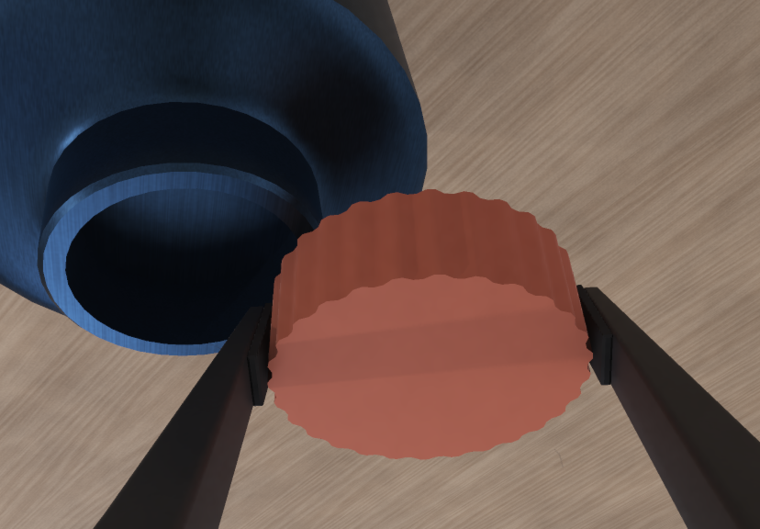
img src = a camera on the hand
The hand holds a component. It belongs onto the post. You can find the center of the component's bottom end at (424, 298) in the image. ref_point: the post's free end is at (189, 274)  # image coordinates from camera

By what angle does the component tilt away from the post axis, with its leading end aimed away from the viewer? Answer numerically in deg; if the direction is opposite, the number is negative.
-0.4

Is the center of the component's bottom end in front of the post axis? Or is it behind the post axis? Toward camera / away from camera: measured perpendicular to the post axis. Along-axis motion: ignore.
behind

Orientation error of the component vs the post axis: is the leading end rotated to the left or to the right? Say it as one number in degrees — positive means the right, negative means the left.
7.5

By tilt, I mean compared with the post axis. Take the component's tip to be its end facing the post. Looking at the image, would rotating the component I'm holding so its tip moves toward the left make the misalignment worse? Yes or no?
No

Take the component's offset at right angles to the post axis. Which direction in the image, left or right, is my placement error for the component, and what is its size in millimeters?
Right, 39.9 mm

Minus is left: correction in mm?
-39.9 mm
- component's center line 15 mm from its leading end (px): (429, 367)
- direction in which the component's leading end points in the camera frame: [-0.05, -0.75, 0.66]
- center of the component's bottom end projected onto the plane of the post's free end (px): (419, 279)
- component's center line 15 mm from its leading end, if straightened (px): (441, 365)
